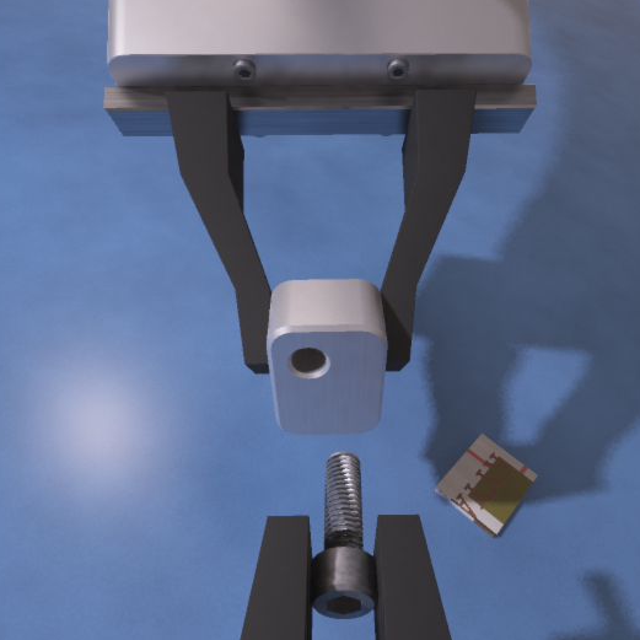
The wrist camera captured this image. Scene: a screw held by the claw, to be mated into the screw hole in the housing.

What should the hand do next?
Tilt the screw's back end 5 degrees away from the viewer, pivoting on its tip. Shift the screw 6.1 mm to the left and 1.8 mm away from the viewer. Then guide it straight in.
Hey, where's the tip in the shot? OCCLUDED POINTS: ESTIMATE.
[343, 462]
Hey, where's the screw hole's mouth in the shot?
[308, 363]
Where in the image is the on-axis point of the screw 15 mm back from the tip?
[343, 539]
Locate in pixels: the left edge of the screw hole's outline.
[290, 363]
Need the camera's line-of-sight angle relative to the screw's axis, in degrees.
49
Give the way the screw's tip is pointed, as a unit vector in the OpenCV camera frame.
[0.00, -0.66, 0.75]
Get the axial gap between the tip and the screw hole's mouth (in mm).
26.1
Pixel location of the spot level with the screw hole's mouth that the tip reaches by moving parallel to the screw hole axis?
[338, 356]
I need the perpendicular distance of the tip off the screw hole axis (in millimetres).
6.4
